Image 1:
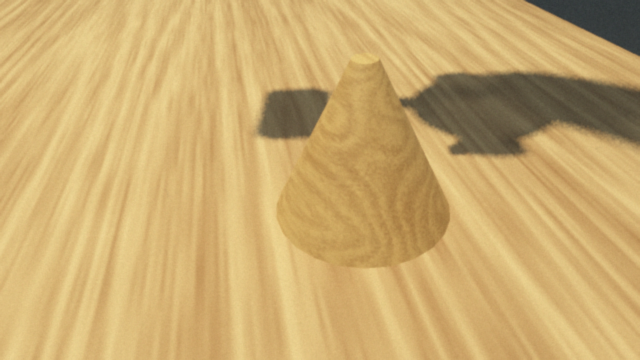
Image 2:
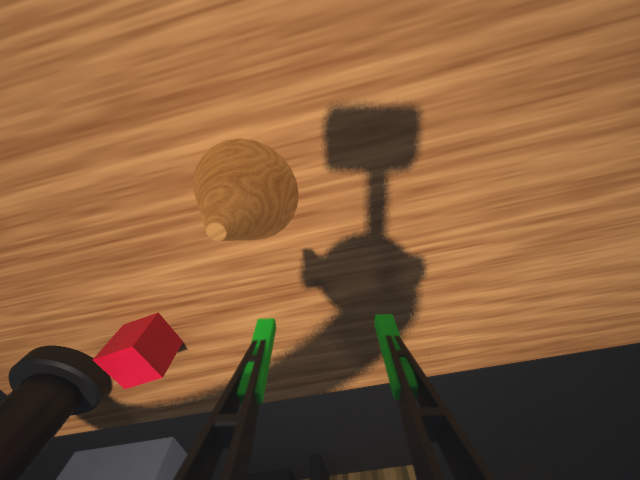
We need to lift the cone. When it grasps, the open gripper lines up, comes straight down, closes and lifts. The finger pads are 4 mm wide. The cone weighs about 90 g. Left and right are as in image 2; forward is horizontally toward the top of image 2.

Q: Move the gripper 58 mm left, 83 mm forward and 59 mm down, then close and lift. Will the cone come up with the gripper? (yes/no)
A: no
